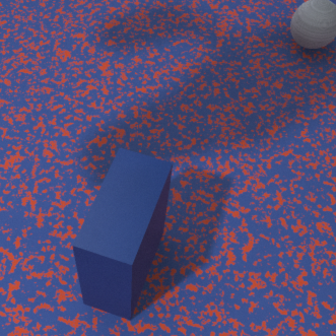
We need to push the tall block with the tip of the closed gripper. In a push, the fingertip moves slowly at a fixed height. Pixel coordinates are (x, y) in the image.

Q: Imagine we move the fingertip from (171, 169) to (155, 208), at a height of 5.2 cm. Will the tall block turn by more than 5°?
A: Yes

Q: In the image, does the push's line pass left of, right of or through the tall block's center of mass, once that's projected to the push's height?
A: Right of it

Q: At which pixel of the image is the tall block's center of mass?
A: (125, 238)
